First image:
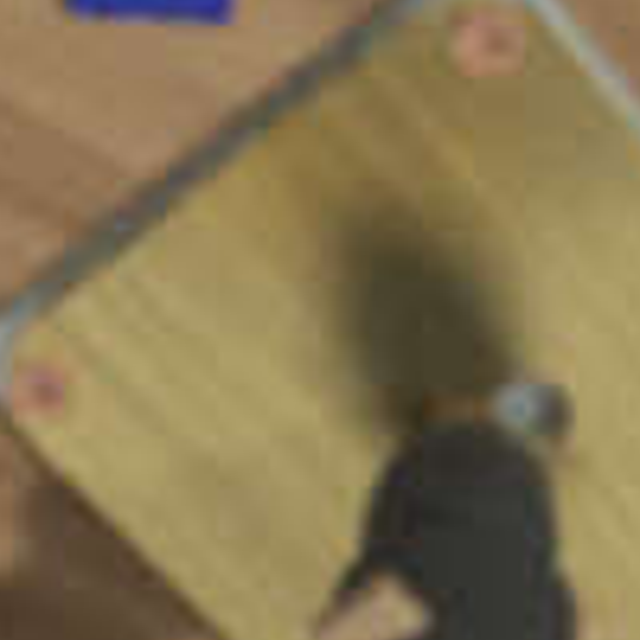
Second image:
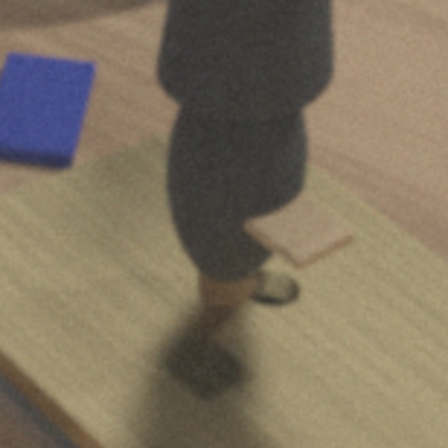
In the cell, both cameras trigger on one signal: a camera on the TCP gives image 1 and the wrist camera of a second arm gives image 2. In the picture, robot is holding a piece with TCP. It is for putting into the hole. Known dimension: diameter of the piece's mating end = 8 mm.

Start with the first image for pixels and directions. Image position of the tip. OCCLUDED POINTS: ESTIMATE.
(466, 435)

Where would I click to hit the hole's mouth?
(530, 416)

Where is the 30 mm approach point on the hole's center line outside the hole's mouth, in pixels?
(557, 556)

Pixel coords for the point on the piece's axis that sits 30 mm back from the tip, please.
(455, 599)

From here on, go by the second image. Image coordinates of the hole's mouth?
(270, 288)

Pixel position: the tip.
(225, 289)

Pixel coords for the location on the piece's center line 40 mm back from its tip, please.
(247, 26)

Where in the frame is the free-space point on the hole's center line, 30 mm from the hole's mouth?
(311, 89)

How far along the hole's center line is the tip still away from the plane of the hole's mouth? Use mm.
0.6 mm

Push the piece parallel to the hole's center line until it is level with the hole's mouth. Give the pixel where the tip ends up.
(225, 292)

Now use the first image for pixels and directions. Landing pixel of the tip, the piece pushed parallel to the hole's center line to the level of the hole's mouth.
(465, 432)

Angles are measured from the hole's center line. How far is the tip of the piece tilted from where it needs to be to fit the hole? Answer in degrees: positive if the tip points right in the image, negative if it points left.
+6°

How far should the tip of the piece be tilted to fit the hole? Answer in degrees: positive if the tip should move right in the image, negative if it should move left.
-6°

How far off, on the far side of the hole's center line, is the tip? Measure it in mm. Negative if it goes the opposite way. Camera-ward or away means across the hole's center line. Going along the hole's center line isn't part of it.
0.6

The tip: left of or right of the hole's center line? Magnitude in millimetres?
left, 6.6 mm

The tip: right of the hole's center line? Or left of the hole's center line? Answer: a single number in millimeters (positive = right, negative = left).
-6.6

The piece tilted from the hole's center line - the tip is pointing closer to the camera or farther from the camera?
closer

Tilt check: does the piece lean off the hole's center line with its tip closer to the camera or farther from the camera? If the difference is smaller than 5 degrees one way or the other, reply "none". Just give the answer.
none
